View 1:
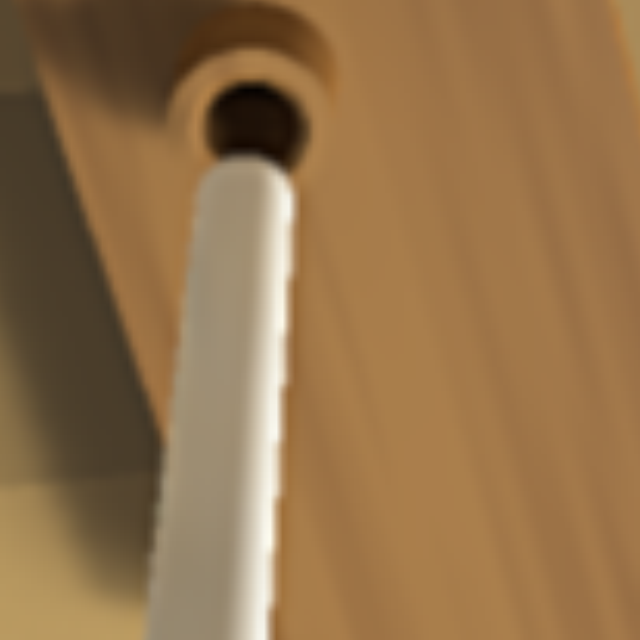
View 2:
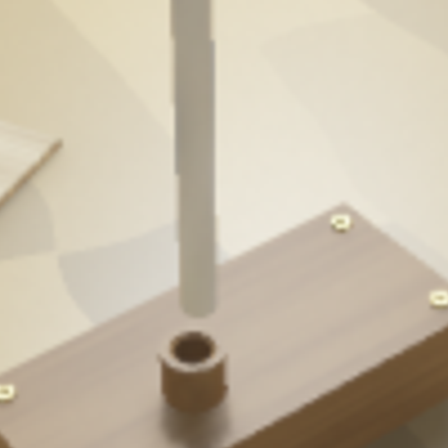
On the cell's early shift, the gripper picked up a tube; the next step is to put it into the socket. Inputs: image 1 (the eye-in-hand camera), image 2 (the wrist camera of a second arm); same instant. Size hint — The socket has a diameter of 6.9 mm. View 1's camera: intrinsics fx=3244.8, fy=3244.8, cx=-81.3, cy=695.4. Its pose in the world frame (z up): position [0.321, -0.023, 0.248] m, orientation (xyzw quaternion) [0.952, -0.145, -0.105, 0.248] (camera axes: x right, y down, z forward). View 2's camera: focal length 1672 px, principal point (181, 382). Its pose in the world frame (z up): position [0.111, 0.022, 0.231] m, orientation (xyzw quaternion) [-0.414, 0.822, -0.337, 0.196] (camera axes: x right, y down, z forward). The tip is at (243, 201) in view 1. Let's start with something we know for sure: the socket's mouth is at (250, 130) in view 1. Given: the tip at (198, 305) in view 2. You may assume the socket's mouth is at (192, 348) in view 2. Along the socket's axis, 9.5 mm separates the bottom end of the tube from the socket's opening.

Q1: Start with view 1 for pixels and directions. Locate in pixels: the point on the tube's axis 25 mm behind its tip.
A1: (229, 361)

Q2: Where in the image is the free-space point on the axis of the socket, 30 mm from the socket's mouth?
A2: (230, 301)

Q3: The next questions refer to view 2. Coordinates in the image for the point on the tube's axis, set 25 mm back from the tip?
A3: (196, 188)

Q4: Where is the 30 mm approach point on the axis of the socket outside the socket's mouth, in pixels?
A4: (185, 213)

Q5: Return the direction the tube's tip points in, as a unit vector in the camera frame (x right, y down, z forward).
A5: [0.02, 0.73, 0.69]

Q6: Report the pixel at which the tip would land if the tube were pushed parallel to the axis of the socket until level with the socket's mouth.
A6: (200, 346)

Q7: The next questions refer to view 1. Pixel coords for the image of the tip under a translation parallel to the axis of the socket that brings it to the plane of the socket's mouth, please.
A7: (249, 150)

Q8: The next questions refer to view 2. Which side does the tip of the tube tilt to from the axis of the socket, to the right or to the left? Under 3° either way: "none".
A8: none

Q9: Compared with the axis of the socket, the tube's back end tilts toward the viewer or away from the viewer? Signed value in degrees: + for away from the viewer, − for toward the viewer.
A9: 0.8

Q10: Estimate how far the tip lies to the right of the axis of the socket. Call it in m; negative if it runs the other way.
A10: 0.0014

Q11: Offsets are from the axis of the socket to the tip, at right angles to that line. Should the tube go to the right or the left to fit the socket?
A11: It should go to the left.
